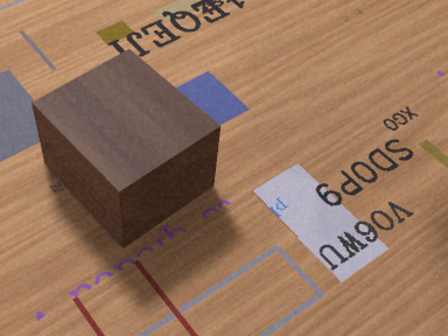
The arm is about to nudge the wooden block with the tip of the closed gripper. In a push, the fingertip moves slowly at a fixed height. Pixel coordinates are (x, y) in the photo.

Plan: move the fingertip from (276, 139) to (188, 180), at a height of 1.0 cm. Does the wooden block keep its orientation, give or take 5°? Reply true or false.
false
